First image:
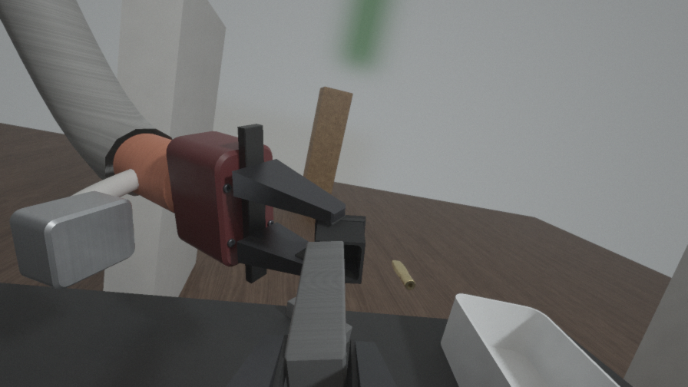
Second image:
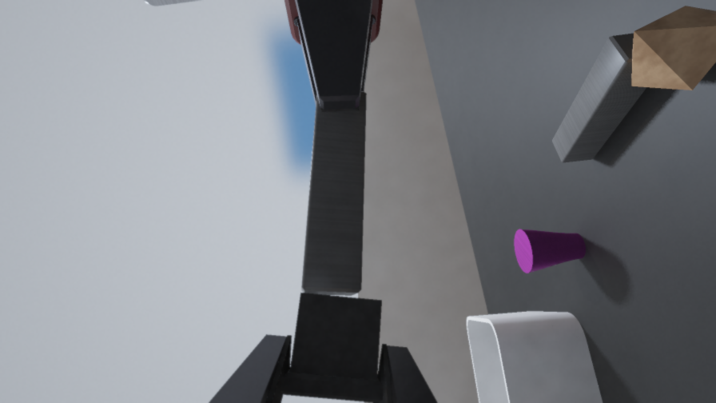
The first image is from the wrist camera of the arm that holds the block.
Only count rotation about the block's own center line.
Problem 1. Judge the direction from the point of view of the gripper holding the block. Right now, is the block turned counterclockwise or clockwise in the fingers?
counterclockwise

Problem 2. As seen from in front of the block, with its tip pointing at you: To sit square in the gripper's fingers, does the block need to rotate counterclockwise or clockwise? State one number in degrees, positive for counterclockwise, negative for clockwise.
7

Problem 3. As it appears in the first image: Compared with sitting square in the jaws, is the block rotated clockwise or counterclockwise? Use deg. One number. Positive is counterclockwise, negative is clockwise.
7

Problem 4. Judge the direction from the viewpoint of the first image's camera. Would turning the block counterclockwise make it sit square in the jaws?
no
